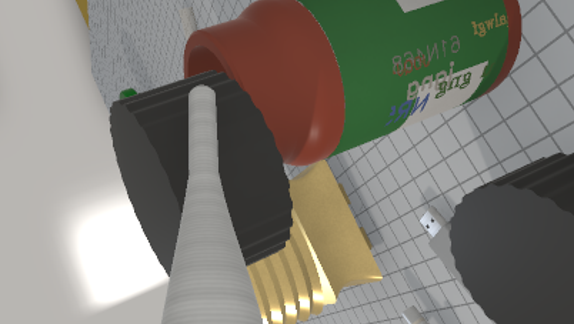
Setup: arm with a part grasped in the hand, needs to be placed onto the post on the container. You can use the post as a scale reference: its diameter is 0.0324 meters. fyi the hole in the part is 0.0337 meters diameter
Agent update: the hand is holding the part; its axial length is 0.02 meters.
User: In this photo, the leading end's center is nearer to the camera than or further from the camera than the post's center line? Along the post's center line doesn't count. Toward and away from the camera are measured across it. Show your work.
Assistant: Leading end at (237, 163), post at (214, 107)
Gap along the axis ≈ 0.8 mm
Pushed straight on, it lands at (240, 162)
Its miss has a component of 6.2 px nearer to the camera
Scale that way ≈ 1.71 px/mm
Offset = 6.2 / 1.71 = 3.6 mm
Answer: Nearer
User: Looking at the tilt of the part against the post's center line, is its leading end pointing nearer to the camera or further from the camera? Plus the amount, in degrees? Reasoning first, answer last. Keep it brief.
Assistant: If it were straight, the part would be seen about 69° from end-on
It's seen about 68° from end-on
Its back end leans 69 - 68 = 1° nearer to the camera, so its leading end points further from the camera
Answer: Further, 1 deg
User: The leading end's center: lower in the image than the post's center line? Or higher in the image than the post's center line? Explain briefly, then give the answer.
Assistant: Leading end at (237, 163), post at (214, 107)
Gap along the axis ≈ 0.8 mm
Pushed straight on, it lands at (240, 162)
Its miss has a component of 60.3 px toward the bottom of the picture
Scale that way ≈ 4.79 px/mm
Offset = 60.3 / 4.79 = 12.6 mm
Answer: Lower
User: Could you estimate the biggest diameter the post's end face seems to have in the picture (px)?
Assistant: 148 px
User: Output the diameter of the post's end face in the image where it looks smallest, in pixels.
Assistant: 52 px
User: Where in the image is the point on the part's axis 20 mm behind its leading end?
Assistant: (148, 198)
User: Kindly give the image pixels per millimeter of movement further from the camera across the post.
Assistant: 1.7
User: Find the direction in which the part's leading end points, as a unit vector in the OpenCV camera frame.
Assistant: [0.88, -0.35, 0.31]
